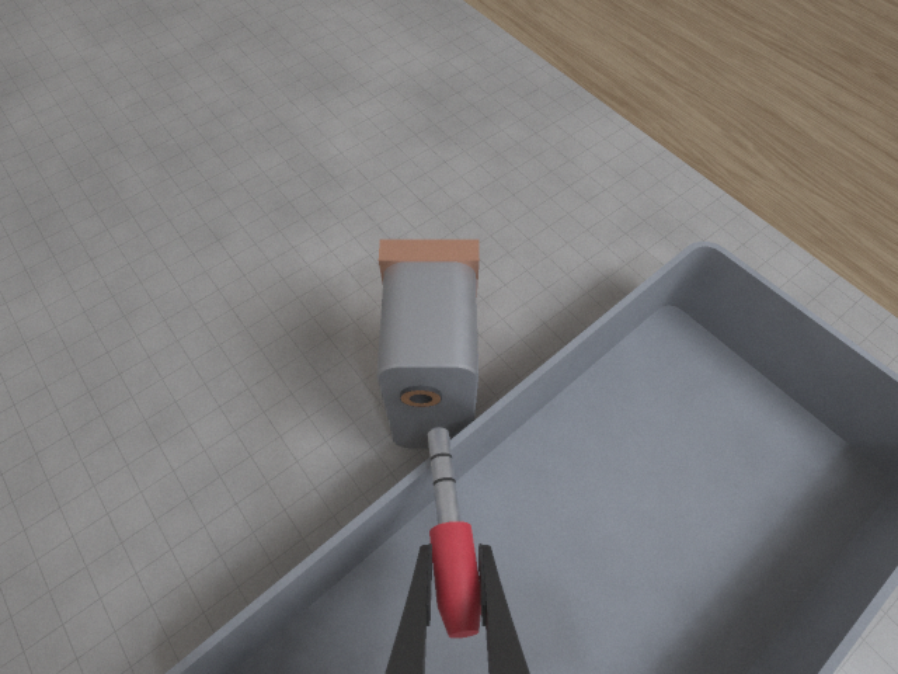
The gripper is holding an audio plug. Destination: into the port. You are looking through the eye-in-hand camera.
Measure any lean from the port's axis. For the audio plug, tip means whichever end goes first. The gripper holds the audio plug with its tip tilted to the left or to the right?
The tip is tilted to the left.

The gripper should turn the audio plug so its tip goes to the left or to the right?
So the tip goes to the right.

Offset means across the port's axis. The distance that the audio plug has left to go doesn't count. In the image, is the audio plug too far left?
No

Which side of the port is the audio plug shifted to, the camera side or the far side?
The far side, 8 mm.

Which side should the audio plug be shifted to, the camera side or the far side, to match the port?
The camera side, 8 mm.

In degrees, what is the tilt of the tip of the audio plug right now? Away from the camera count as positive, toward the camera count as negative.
+9°

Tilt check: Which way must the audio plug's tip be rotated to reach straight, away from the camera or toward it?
The tip must be rotated 9° toward the camera.
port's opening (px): [420, 398]
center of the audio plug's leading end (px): [437, 430]
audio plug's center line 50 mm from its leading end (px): [460, 609]
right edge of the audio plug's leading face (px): [445, 430]
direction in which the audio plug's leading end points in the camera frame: [-0.12, -0.78, 0.61]
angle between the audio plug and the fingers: 30°
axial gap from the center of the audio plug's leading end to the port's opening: 7 mm
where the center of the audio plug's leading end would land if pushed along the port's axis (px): [437, 409]
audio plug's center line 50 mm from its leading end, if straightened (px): [435, 616]
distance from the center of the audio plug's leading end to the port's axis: 9 mm
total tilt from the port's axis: 11°
